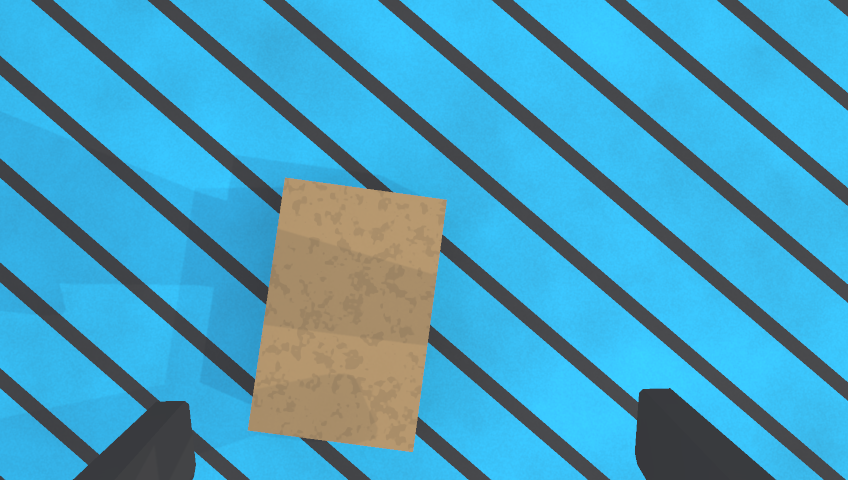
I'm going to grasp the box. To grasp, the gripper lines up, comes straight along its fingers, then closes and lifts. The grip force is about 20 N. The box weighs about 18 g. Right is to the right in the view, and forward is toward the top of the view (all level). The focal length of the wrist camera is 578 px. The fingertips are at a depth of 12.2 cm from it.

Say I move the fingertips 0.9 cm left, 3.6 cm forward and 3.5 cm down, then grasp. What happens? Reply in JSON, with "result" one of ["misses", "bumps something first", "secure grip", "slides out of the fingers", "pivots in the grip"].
{"result": "misses"}
